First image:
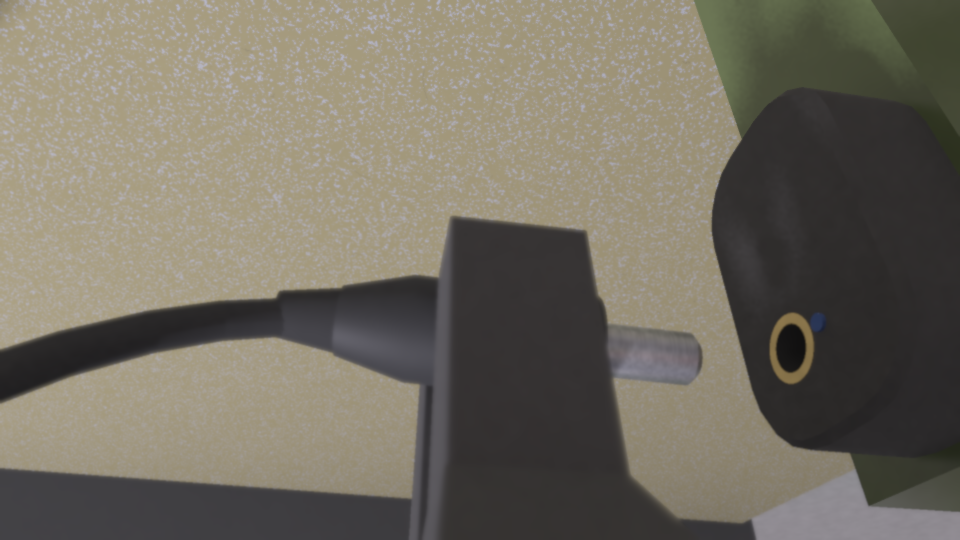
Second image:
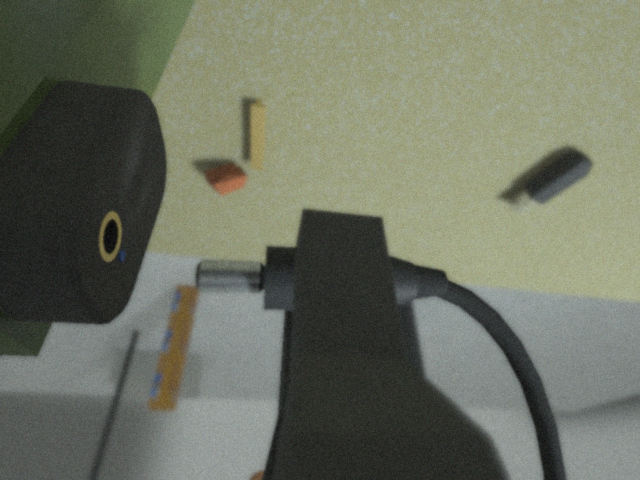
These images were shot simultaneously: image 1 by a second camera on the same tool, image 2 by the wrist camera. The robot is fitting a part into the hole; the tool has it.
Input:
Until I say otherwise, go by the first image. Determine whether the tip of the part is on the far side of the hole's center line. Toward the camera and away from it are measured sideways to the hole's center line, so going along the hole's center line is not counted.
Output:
no
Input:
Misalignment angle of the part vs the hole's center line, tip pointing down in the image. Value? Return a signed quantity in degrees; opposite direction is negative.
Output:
1.1
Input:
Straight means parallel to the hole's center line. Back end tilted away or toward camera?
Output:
away
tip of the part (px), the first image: (694, 359)
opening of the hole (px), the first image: (790, 348)
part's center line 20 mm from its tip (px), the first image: (505, 338)
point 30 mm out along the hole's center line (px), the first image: (535, 323)
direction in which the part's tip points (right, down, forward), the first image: [0.99, 0.12, 0.08]
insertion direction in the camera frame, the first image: [0.99, 0.10, 0.12]
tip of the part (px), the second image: (197, 275)
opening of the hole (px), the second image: (110, 236)
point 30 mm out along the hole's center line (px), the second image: (297, 251)
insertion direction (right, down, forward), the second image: [-0.99, -0.08, -0.13]
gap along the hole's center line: 14 mm
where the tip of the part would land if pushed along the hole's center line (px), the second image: (107, 269)
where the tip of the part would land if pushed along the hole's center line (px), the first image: (817, 370)
